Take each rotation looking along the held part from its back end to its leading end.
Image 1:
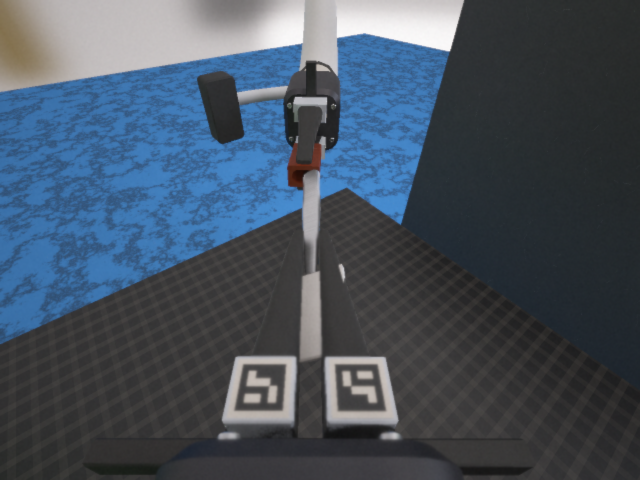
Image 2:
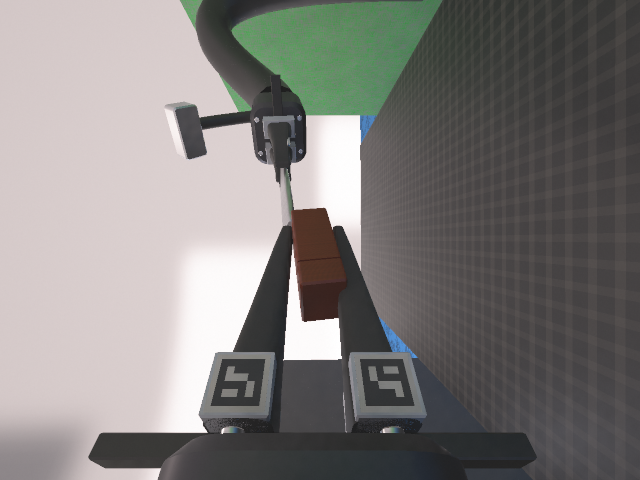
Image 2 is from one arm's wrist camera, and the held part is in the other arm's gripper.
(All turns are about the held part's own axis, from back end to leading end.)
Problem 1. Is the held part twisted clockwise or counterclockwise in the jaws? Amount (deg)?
counterclockwise, 24.4 degrees

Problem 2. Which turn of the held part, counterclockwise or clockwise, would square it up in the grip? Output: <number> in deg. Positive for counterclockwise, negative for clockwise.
-24.4
